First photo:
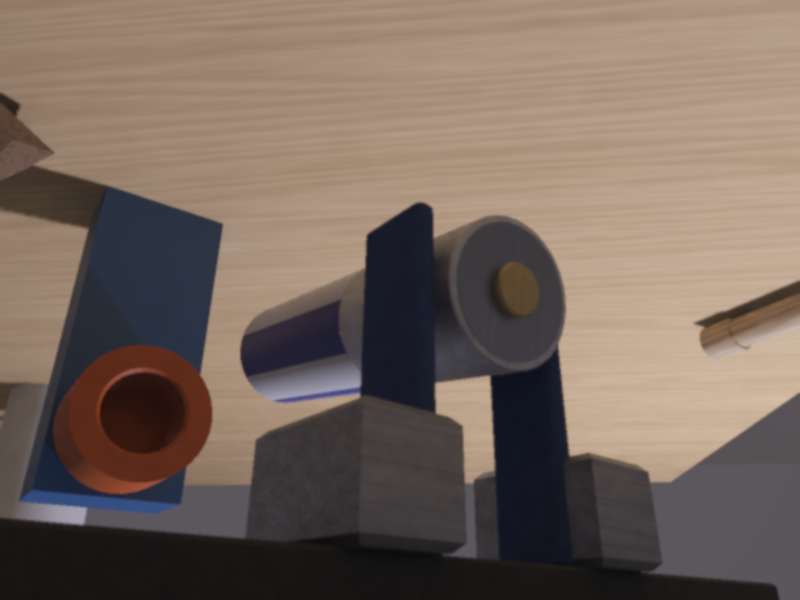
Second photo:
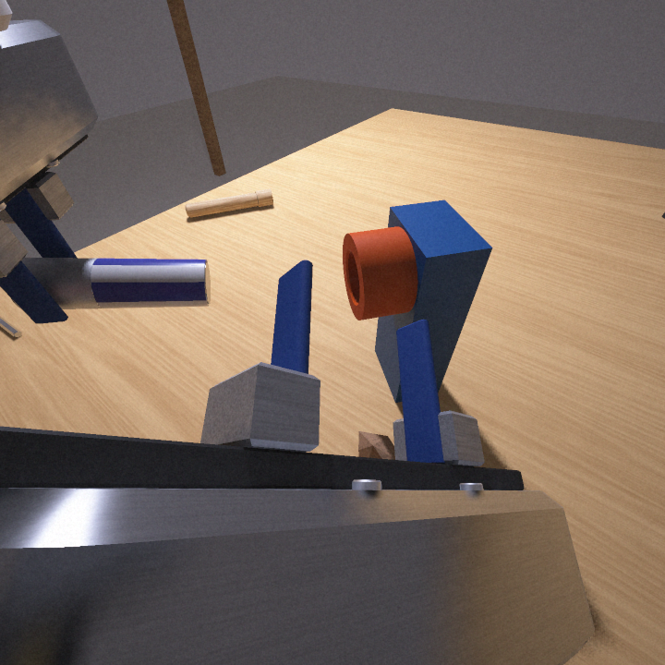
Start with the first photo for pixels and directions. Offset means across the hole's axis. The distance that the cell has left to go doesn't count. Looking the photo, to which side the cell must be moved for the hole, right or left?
Left

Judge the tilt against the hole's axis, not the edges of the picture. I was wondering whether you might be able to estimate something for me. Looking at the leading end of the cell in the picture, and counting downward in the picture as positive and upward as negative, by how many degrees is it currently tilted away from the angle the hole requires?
-10.0°

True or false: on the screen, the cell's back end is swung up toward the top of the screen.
False

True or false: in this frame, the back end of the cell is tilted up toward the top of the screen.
False
